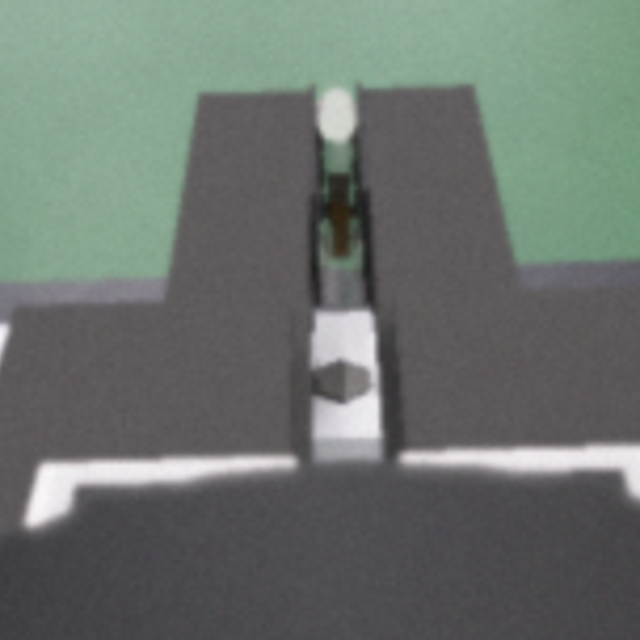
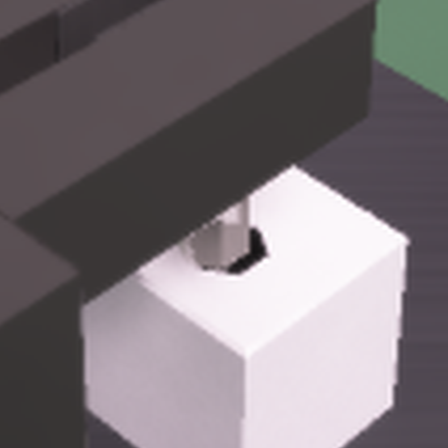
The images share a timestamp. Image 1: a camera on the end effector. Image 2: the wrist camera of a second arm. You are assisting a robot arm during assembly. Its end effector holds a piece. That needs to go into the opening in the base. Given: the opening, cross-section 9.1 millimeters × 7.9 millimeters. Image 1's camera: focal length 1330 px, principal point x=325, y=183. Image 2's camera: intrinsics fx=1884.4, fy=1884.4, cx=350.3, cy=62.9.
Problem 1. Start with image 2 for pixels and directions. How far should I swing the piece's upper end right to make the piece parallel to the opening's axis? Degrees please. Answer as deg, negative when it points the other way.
0
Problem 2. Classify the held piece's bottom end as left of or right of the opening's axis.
Left
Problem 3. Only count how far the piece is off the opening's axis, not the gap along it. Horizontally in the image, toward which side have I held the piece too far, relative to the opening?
The left.
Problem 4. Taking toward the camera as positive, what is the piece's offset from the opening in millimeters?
2.5 mm
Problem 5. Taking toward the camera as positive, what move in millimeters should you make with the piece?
-2.5 mm
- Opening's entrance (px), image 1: x=341, y=381
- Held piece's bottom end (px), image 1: x=345, y=380
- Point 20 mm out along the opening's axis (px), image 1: x=335, y=246
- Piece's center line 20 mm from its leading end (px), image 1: x=340, y=242
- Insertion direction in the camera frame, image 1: [0.04, 0.86, 0.51]
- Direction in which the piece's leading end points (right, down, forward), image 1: [0.03, 0.86, 0.51]
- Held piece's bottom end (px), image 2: x=211, y=245
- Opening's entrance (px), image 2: x=228, y=247
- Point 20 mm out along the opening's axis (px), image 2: x=230, y=97
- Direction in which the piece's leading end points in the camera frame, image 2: [-0.05, 0.79, 0.61]
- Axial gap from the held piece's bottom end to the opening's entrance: 2.5 mm
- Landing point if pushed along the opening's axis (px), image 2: x=211, y=263
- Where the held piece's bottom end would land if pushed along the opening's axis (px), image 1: x=345, y=396
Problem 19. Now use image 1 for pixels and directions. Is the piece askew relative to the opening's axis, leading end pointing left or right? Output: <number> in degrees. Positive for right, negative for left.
0
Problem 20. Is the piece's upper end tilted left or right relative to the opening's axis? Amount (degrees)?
0°
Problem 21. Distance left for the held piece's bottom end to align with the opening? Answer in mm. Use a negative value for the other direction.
+0.5
